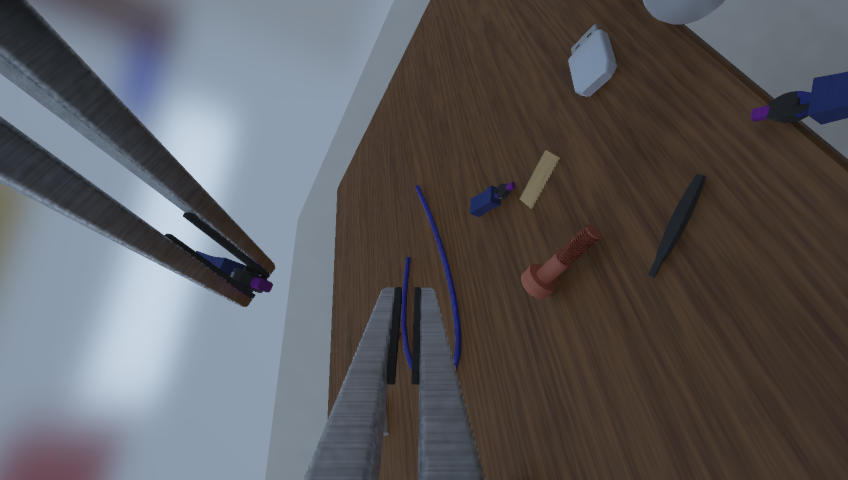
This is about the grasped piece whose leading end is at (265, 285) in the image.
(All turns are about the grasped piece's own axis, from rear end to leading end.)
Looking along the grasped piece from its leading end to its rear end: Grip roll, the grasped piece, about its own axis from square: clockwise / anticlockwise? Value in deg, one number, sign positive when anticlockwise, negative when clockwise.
+15.5
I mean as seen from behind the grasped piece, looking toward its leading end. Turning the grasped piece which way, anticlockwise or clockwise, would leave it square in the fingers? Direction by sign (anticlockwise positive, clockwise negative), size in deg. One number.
+15.5
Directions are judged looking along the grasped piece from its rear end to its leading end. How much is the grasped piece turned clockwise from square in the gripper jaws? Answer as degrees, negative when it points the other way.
+15.5
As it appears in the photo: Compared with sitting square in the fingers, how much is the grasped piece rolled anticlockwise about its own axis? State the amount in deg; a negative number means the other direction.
+15.5
